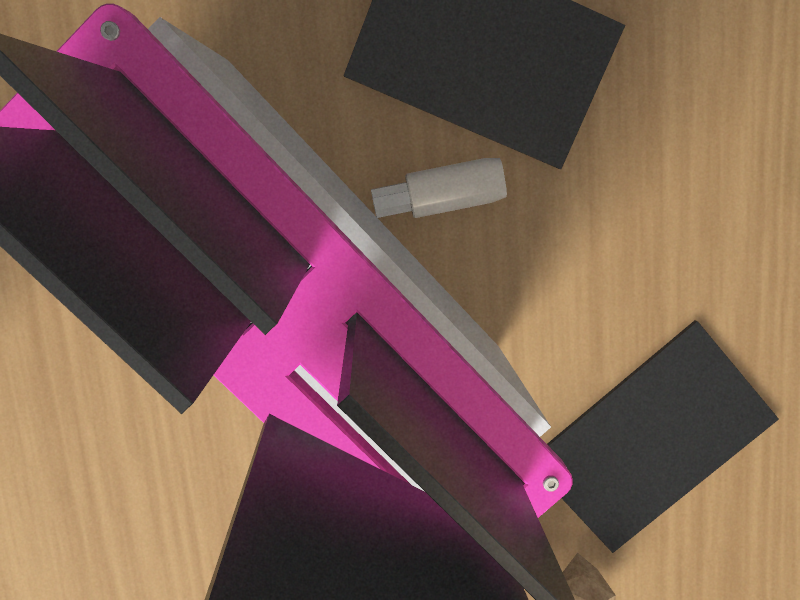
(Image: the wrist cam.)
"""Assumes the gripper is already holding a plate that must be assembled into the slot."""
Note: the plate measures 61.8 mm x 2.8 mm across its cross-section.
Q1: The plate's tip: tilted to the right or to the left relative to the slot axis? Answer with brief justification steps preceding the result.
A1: Tip at (382, 476)
30 mm back along its center line: (390, 536)
If it were straight, that would be at (384, 543)
The difference has a component of 6.2 px to the right
At about 5.06 px/mm, that's 6.2 / 5.06 = 1.2 mm
Its tail end leans asin(1.2 / 30) = 2° that way, so its tip points to the left
Answer: left

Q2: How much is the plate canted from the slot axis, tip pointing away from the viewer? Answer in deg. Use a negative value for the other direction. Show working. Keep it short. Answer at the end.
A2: Tip at (382, 476)
30 mm back along its center line: (390, 536)
If it were straight, that would be at (384, 543)
The difference has a component of 6.4 px toward the viewer
At about 4.62 px/mm, that's 6.4 / 4.62 = 1.4 mm
Its tail end leans asin(1.4 / 30) = 3° that way, so its tip points away from the viewer
Answer: 3

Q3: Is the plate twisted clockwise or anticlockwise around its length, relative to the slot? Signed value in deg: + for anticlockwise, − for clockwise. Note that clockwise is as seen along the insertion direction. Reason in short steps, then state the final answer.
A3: Across its tip, its midline runs from (266, 418) to (493, 531)
Matched to the slot, that would run from (290, 387) to (469, 560)
So it's rolled about 17° anticlockwise
Answer: 17

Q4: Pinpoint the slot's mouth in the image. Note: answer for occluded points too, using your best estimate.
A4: (381, 456)

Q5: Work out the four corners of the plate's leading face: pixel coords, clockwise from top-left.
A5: (269, 413), (495, 526), (490, 536), (263, 423)

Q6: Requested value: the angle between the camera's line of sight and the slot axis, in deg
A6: 24°

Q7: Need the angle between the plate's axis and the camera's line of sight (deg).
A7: 23°

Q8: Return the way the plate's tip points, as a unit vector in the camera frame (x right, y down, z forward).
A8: [-0.08, -0.15, 0.99]

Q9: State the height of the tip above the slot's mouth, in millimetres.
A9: 11.5 mm

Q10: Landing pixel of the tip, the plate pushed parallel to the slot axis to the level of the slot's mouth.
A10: (381, 456)
